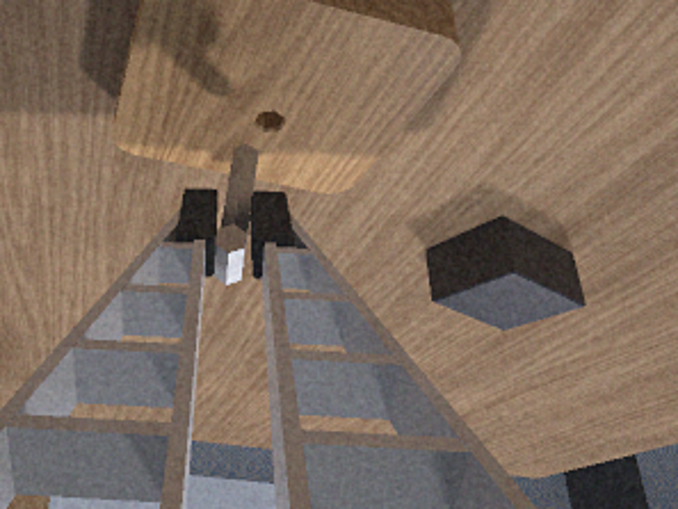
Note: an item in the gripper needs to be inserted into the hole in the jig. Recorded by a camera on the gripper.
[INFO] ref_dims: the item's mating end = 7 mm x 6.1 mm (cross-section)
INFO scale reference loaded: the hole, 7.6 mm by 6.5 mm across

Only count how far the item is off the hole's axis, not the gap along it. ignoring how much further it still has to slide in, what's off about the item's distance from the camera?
it's too close
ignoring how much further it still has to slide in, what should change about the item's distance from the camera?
make it farther
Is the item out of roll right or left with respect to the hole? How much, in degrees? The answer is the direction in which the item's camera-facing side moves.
Hard to tell from this view: probably between 23° left and 8° right. I'd look again from closer, or from another side.
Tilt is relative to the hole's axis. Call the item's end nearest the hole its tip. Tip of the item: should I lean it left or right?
Left.
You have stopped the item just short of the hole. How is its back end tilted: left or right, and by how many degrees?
Left, 5°
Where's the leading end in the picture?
(246, 151)
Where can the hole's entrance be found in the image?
(269, 121)
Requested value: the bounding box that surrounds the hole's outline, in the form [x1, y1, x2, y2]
[255, 112, 283, 130]
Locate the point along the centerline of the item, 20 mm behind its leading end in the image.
(235, 221)
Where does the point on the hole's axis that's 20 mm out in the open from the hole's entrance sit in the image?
(268, 188)
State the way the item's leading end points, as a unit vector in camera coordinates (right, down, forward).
[0.16, -0.83, 0.53]
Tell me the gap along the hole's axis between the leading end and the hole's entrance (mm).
10.7
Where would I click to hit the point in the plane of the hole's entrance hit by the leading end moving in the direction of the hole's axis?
(247, 117)
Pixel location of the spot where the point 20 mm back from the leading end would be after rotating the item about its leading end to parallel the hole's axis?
(243, 223)
